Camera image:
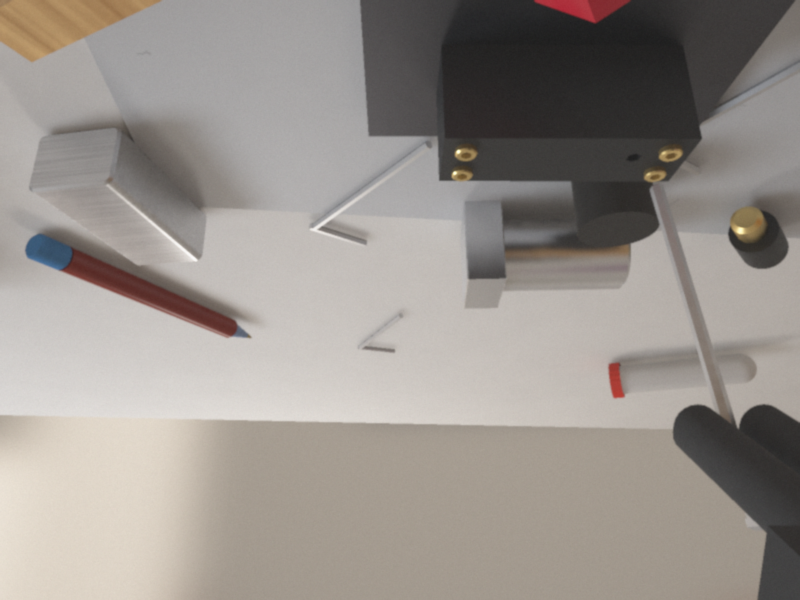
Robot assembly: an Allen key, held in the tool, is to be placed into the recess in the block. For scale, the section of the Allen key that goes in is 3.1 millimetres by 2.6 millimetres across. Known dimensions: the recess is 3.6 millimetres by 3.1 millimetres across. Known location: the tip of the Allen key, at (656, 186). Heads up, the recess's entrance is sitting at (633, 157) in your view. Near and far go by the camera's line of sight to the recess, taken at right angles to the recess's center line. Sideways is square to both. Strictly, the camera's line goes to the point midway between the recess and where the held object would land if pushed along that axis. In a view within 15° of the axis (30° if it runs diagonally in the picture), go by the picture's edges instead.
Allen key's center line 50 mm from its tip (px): (718, 394)
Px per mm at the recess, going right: 4.4
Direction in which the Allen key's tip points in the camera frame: [-0.09, -0.92, 0.39]
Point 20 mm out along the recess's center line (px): (645, 231)
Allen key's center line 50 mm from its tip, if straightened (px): (691, 398)
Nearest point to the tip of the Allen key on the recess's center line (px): (639, 192)
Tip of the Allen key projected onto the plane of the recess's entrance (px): (650, 151)

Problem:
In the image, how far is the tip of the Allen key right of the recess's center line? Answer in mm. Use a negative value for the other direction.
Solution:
4

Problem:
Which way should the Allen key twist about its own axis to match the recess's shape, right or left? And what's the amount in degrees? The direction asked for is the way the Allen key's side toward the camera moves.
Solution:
Can't tell exactly from this view: probably between 10.0° left and 24.0° right. A closer look or another angle would help.

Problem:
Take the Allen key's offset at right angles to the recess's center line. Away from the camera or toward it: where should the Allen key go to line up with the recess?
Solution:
Away from it

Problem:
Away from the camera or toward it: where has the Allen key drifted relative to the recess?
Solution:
Toward it

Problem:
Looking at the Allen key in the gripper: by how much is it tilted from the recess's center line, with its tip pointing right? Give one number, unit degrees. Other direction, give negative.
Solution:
-5.8

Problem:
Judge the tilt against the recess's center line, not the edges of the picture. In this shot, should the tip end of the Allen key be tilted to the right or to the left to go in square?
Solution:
It should be tilted to the right.
